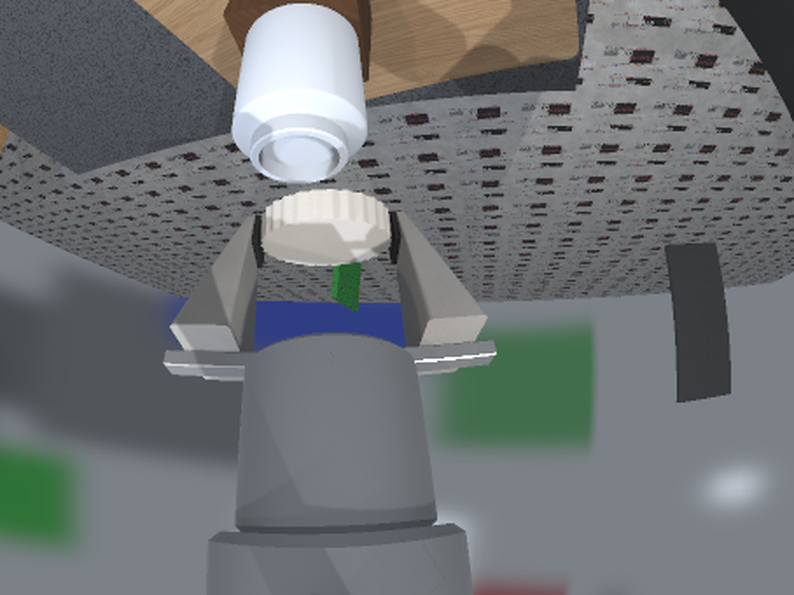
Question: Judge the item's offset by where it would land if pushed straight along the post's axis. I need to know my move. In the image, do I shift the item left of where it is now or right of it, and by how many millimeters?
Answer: Left of it, 12.1 mm

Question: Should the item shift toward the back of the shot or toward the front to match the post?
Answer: Toward the back
